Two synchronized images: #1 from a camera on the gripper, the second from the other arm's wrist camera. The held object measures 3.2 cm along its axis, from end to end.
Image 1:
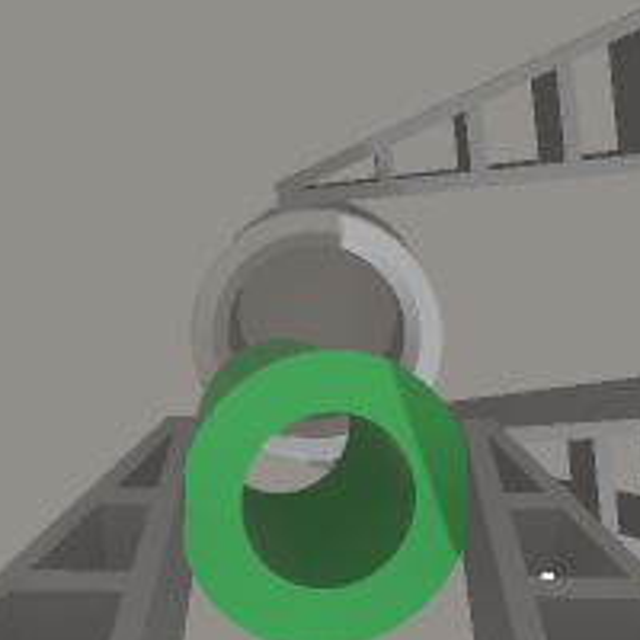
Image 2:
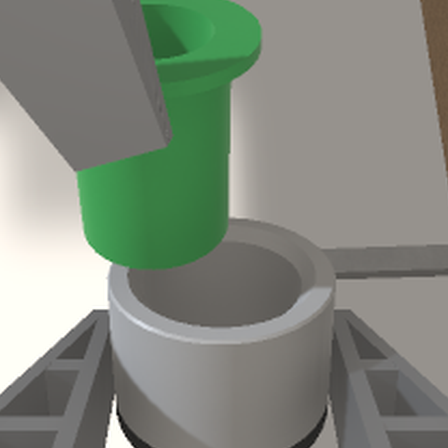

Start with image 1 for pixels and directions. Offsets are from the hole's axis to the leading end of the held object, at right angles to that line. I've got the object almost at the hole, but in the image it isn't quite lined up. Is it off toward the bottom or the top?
bottom
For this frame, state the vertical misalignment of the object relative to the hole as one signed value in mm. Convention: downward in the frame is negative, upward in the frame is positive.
-10.8 mm
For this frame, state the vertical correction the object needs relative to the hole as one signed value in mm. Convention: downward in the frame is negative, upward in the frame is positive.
+10.8 mm
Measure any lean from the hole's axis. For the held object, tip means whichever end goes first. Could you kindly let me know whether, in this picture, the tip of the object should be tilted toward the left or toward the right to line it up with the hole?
The tip should be tilted toward the right.
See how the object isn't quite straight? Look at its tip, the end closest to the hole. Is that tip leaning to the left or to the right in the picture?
Left
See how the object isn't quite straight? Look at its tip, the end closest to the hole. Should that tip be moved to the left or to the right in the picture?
Right
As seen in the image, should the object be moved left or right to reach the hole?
Right
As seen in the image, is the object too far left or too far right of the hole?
Too far left
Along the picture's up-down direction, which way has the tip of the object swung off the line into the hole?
Downward
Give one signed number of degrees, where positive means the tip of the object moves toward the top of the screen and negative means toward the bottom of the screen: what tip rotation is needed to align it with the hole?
2
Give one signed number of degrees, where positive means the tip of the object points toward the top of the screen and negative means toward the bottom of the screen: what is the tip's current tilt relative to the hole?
-2
